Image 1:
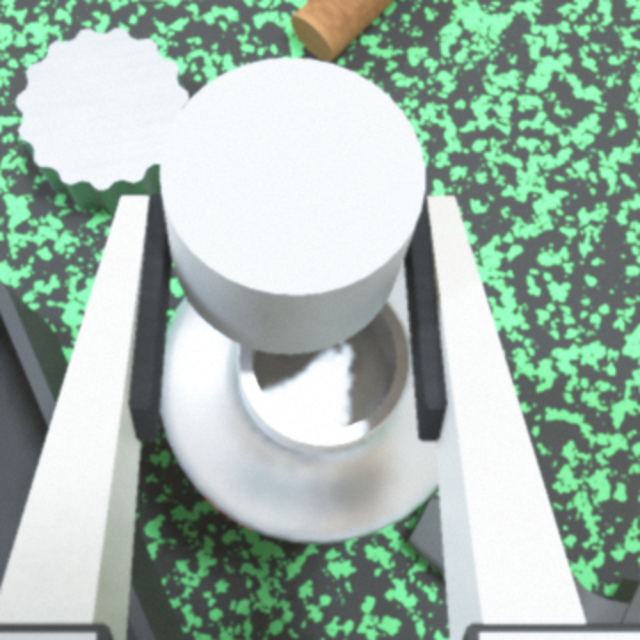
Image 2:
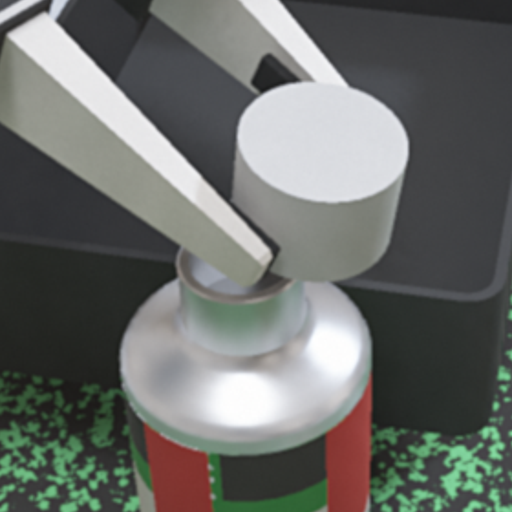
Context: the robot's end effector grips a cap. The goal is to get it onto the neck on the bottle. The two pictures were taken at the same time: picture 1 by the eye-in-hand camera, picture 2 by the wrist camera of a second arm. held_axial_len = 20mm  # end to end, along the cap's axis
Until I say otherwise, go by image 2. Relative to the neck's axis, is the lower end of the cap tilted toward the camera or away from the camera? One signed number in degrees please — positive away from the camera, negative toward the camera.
+6.9
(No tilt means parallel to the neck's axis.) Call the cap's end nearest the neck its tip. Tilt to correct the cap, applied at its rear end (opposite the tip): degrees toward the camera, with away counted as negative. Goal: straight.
-6.9°
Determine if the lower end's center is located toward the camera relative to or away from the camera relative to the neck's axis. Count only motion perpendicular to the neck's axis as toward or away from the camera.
toward
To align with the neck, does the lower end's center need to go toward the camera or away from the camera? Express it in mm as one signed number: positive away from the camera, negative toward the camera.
+3.8
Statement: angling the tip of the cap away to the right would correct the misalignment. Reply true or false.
true
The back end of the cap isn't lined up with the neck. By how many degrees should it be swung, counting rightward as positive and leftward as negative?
-6.5°
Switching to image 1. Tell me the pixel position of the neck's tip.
[324, 357]
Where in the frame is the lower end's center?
[286, 246]
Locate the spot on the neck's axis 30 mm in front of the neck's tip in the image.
[339, 315]
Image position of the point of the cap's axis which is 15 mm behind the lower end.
[291, 191]
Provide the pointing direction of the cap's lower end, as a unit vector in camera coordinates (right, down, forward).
[-0.04, 0.39, 0.92]
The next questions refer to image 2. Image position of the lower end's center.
[310, 222]
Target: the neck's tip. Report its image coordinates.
[240, 258]
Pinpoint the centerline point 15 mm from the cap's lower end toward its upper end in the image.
[320, 160]
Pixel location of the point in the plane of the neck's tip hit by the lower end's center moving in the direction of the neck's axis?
[311, 269]
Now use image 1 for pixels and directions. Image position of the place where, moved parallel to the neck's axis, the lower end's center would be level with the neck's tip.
[285, 266]
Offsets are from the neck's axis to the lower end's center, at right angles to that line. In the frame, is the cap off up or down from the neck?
up
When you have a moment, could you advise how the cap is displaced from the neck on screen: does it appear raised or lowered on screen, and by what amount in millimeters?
Raised, 12.1 mm
